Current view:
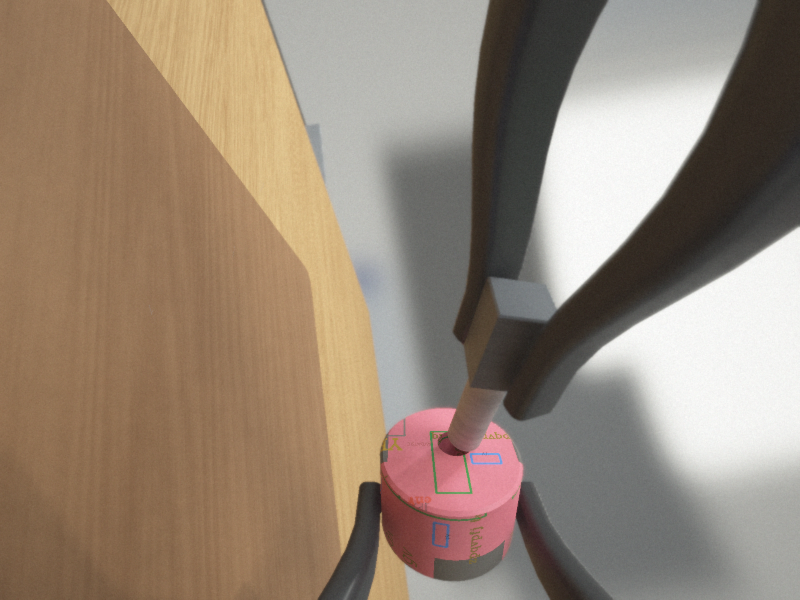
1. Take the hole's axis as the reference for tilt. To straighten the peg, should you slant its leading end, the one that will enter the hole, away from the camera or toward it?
toward
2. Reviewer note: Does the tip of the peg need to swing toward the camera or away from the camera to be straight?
The tip needs to swing 13° toward the camera.
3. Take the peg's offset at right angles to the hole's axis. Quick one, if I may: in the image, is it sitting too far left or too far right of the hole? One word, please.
right
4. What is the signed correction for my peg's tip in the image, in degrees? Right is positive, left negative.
11°
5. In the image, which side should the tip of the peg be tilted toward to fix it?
Right
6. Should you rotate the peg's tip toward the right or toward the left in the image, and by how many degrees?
Toward the right, 11°
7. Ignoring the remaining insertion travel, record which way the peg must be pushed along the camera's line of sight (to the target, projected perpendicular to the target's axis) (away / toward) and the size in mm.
Away, 1 mm
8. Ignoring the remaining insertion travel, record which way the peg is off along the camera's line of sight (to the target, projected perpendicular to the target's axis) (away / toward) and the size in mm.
Toward, 1 mm
